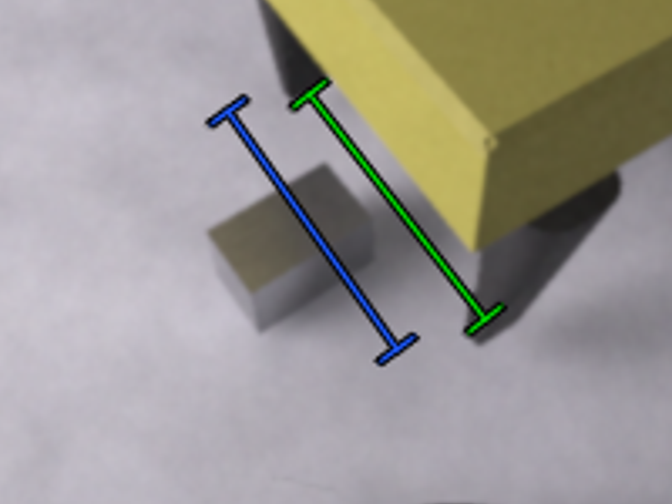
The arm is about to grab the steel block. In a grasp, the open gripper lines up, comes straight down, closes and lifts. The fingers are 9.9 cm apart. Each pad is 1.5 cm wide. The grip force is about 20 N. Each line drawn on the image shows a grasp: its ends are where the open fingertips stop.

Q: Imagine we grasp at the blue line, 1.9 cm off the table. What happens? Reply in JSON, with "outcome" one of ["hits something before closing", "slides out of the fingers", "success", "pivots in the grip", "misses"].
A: {"outcome": "success"}
